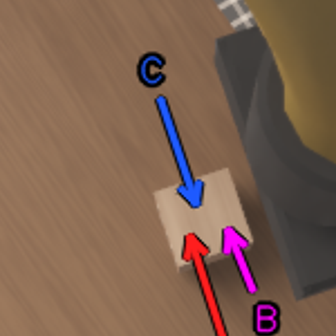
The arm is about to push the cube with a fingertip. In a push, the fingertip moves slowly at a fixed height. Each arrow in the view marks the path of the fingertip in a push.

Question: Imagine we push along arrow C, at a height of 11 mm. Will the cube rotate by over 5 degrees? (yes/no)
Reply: no

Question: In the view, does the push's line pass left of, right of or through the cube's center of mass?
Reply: Through it

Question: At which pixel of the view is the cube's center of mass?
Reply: [202, 221]

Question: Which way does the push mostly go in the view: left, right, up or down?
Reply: down

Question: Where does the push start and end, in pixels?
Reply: From [160, 99] to [195, 203]
